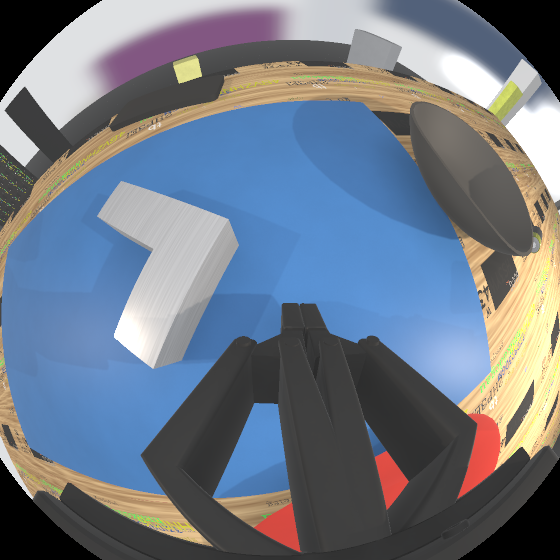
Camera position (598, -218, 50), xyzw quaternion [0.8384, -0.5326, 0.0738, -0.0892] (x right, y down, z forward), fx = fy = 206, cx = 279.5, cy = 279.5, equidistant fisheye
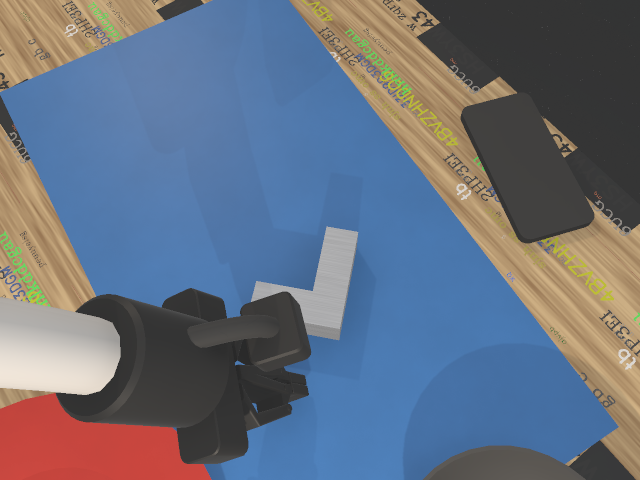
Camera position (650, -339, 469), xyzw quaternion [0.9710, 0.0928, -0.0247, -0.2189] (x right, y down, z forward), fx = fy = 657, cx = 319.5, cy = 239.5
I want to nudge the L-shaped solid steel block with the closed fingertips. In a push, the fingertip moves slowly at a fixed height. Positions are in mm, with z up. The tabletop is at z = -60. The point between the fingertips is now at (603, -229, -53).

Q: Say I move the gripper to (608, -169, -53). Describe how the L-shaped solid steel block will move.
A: It slides along with almost no turn.

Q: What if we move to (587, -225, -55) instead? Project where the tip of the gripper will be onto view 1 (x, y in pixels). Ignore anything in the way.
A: (277, 352)

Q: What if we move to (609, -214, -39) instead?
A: (276, 301)

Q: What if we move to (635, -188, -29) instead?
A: (247, 218)

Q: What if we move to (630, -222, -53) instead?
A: (306, 273)
